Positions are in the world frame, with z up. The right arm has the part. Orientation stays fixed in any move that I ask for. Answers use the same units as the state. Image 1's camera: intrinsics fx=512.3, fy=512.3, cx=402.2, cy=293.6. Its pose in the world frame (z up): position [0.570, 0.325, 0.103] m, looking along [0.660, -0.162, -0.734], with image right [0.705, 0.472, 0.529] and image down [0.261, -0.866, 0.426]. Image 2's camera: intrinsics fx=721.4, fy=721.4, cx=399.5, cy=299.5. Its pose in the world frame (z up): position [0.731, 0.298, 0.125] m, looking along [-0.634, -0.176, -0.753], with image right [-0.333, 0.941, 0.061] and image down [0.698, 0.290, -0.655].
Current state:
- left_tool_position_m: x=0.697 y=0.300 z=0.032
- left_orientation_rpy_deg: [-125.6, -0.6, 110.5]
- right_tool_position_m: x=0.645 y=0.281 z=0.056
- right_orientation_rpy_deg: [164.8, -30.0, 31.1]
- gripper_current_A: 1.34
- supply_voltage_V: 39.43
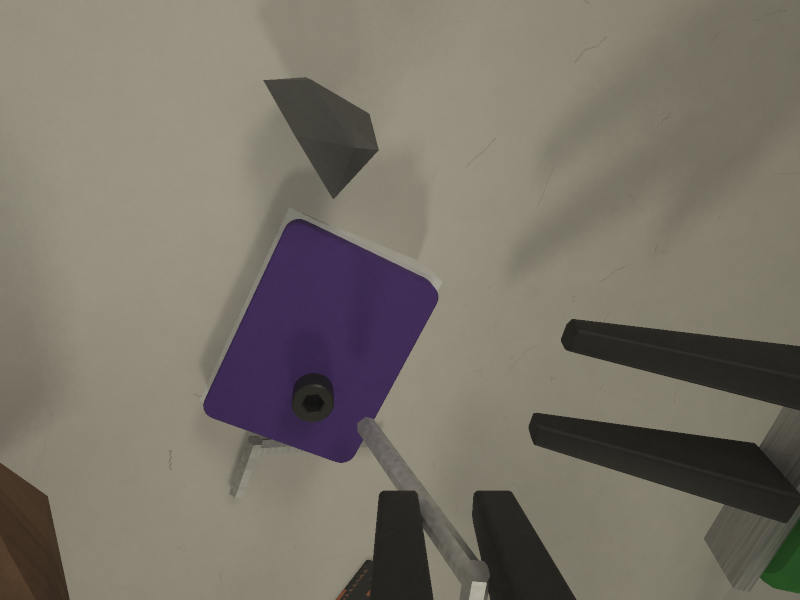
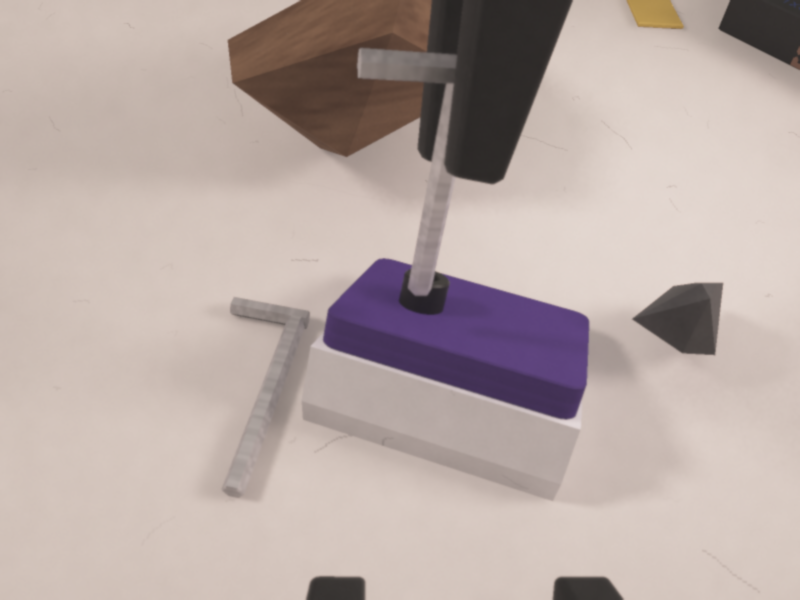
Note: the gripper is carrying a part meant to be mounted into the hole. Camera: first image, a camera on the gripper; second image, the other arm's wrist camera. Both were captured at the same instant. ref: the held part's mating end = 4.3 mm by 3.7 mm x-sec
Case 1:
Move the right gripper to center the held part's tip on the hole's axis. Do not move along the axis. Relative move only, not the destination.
x=-0.011 y=-0.001 z=-0.005
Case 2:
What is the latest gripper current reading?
1.34 A
